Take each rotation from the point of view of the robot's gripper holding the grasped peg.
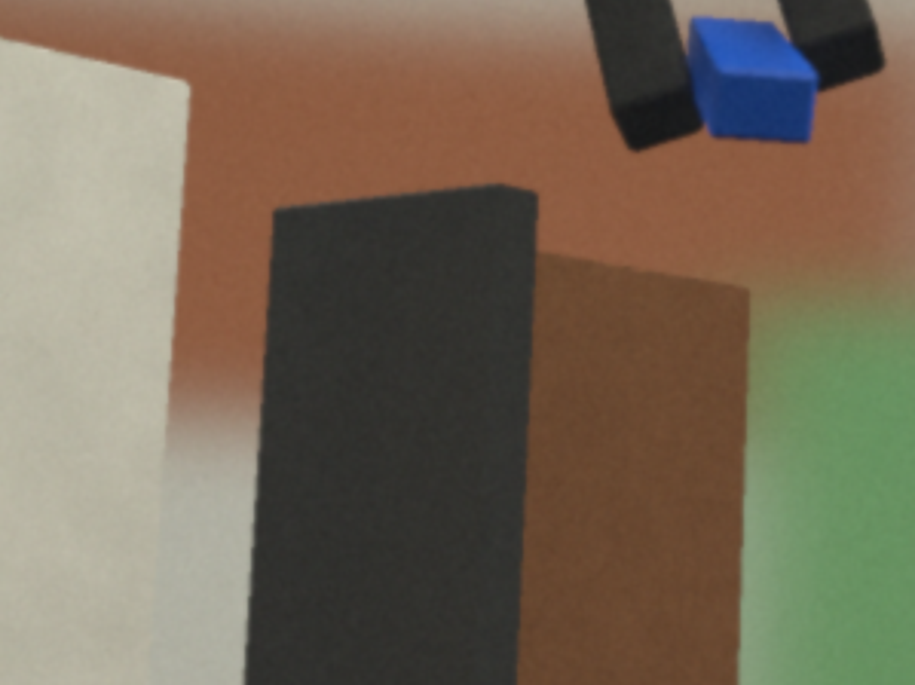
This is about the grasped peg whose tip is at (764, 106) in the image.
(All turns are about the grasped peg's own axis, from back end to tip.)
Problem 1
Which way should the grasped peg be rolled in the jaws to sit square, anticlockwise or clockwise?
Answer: Clockwise
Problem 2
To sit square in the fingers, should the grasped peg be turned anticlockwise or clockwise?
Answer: Clockwise
